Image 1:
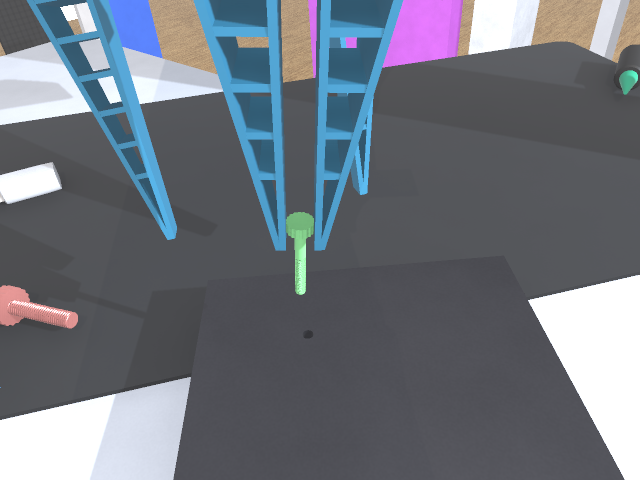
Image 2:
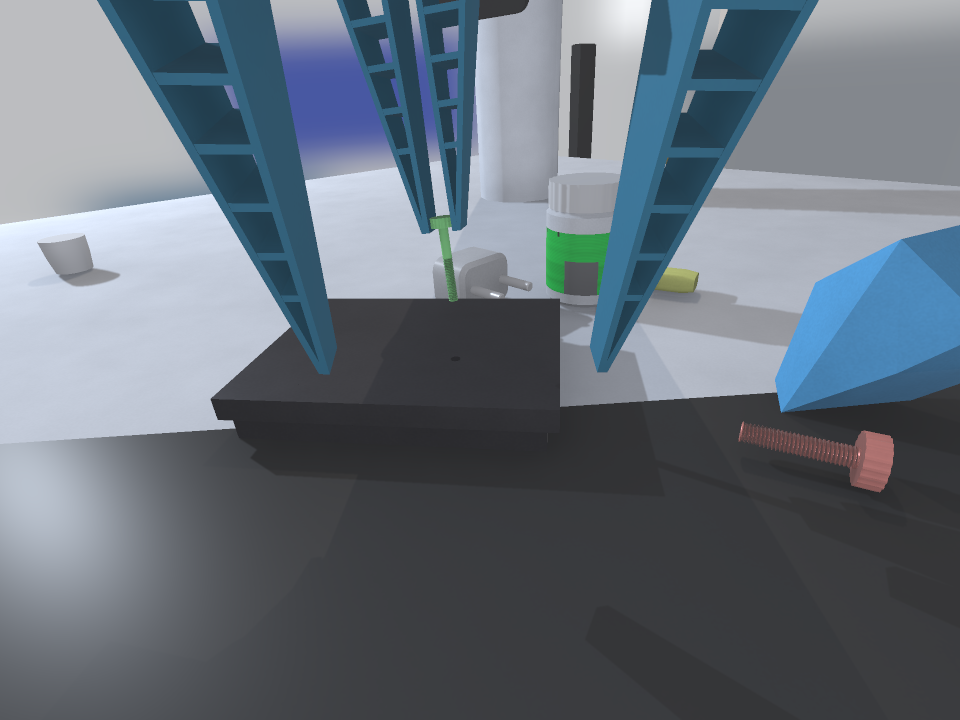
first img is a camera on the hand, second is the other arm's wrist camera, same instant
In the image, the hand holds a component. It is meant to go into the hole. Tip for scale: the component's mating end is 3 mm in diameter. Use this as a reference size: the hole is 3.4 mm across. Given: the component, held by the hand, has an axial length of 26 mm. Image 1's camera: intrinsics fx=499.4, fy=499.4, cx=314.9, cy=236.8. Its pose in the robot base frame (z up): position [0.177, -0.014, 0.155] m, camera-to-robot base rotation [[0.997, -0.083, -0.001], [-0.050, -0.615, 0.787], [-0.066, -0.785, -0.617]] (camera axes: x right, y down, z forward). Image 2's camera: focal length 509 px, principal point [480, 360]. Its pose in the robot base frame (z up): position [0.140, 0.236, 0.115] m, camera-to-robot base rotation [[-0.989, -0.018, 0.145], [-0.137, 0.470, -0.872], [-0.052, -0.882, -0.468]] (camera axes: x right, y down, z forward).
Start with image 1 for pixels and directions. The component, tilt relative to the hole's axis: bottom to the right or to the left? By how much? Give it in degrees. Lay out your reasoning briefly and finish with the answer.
Bottom at [300, 290]
20 mm back along its center line: [300, 238]
If it were straight, that would be at [294, 234]
The difference has a component of 5.8 px to the right
At about 3.91 px/mm, that's 5.8 / 3.91 = 1.5 mm
Its upper end leans asin(1.5 / 20) = 4° that way, so its bottom points to the left
=> 4° left
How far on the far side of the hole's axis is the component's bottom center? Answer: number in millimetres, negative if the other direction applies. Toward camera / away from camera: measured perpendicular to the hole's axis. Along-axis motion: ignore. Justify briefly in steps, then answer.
Image 1: bottom at [300, 290], hole at [307, 334]
Image 2: bottom at [453, 300], hole at [455, 358]
Let g be the gap along the axis, d the offset away from image 1's camera, and s the offset to the right in image 1
s ≈ -0.7 mm
In image 1 it looks 12.2 mm out along the axis: 0.66 g + 0.75 d = 12.2
In image 2 it looks 18.6 mm out along the axis: 0.89 g - 0.46 d + 0.08 s = 18.6
Solving: g = 20.2 mm, d = -1.5 mm
=> -1.5
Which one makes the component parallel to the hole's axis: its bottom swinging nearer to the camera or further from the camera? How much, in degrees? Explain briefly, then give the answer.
Bottom at [300, 290]
20 mm back along its center line: [300, 238]
If it were straight, that would be at [294, 234]
The difference has a component of 3.8 px nearer to the camera
At about 2.39 px/mm, that's 3.8 / 2.39 = 1.6 mm
Its upper end leans asin(1.6 / 20) = 5° that way, so its bottom points further from the camera
=> 5° nearer
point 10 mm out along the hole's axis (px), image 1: [305, 312]
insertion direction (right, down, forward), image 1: [0.07, 0.78, 0.62]
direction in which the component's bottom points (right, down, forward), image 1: [-0.02, 0.74, 0.67]
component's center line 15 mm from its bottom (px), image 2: [446, 253]
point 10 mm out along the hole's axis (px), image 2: [453, 331]
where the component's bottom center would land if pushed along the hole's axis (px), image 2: [458, 356]
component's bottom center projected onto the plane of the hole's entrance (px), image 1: [306, 338]
